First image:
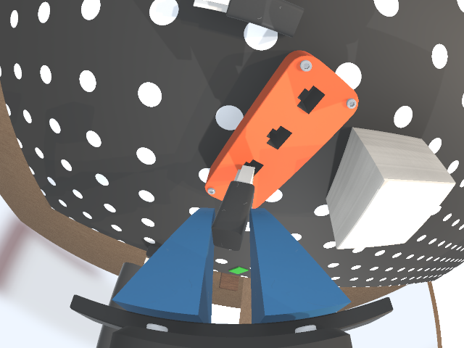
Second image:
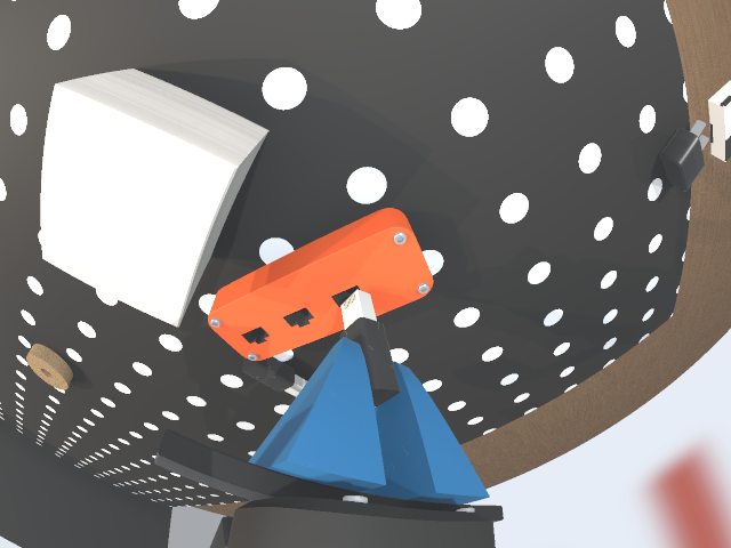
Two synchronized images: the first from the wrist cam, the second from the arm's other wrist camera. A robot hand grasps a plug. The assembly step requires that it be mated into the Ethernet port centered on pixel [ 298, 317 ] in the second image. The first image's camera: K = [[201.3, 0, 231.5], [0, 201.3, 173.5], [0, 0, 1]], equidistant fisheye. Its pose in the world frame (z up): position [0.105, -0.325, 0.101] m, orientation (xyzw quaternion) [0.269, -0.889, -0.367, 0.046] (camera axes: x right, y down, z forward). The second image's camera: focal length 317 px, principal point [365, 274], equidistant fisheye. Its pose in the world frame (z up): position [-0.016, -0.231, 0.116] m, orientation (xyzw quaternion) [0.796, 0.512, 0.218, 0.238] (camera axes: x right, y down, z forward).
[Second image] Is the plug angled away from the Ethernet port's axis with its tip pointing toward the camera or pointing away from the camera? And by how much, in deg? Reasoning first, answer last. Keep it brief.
If it were straight, the plug would be seen about 42° from end-on
It's seen about 51° from end-on
Its tail end leans 51 - 42 = 9° away from the camera, so its tip points toward the camera
=> toward, 9 degrees
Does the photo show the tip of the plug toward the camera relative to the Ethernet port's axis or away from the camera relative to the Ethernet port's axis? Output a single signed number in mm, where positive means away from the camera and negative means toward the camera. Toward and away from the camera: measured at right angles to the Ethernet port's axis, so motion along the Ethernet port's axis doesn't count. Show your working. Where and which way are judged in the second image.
The second image: tip at [355, 299], Ethernet port at [298, 317]
The first image: tip at [248, 174], Ethernet port at [279, 138]
Let g be the gap along the axis, d the offset away from the second image's camera, and s the offset to the right in the second image
s ≈ 24.3 mm
In the second image it looks -9.1 mm out along the axis: 0.71 g + 0.7 d - 0.09 s = -9.1
In the first image it looks 17.5 mm out along the axis: 0.54 g - 0.8 d + 0.26 s = 17.5
Solving: g = 2.4 mm, d = -12.3 mm
=> -12.3
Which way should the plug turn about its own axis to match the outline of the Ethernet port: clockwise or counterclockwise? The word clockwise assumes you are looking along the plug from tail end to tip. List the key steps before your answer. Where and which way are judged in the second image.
Across its tip, its midline runs from [346, 296] to [363, 302]
Matched to the Ethernet port, that would run from [350, 293] to [359, 305]
So it's rolled about 28° counterclockwise
=> clockwise
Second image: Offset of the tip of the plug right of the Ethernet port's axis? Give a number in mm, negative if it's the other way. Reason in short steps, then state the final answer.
Tip at [355, 299], Ethernet port at [298, 317]
Gap along the axis ≈ 2.4 mm
Pushed straight in, it lands at [354, 295]
Its miss has a component of 56.9 px right
Scale that way ≈ 2.34 px/mm
Offset = 56.9 / 2.34 = 24.3 mm
=> 24.3
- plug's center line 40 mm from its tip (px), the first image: [228, 232]
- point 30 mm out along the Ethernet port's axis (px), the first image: [284, 181]
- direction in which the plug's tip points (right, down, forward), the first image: [0.26, -0.60, 0.76]
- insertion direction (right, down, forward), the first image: [0.12, -0.68, 0.73]
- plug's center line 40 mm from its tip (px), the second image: [373, 388]
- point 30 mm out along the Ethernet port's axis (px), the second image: [294, 373]
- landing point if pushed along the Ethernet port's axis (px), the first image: [248, 171]
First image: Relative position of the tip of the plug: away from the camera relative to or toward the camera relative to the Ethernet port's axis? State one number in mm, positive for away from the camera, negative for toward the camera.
22.0
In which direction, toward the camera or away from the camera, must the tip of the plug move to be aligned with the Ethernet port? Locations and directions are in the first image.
toward
